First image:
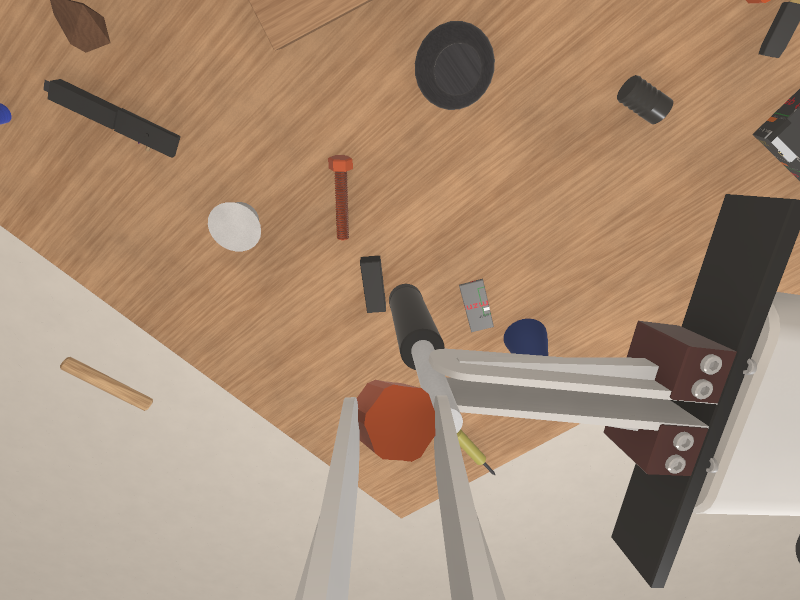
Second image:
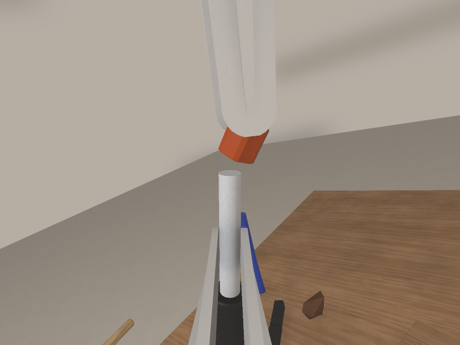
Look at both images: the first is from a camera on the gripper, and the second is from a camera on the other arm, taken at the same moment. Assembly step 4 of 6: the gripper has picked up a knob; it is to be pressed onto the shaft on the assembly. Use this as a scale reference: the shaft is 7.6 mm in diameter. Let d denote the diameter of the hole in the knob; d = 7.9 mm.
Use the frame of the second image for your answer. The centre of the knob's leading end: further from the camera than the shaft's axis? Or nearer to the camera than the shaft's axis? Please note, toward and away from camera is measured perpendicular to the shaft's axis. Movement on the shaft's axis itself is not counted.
further
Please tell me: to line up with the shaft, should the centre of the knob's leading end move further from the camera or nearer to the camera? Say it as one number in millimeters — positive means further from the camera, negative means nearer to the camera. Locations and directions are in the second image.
-16
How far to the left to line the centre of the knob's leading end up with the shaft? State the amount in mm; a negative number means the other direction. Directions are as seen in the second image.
2
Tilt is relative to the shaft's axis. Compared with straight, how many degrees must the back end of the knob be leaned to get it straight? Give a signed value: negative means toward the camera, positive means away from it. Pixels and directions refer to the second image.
+11°
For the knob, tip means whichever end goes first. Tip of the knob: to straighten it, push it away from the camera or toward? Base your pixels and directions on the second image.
Toward
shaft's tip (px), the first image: [447, 422]
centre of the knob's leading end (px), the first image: [383, 413]
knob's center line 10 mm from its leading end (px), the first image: [396, 419]
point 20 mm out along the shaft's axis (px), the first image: [464, 475]
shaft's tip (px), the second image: [229, 172]
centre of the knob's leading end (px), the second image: [236, 153]
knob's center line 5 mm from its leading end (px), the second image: [241, 142]
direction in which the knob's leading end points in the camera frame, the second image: [-0.38, 0.83, 0.41]
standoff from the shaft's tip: 3 mm
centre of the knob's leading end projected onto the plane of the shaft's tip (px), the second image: [236, 162]
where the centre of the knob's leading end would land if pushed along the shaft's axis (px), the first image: [382, 406]
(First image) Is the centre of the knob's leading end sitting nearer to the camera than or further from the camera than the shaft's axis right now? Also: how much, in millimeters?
nearer, 8 mm
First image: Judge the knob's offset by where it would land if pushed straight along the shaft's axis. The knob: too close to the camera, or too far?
Too close
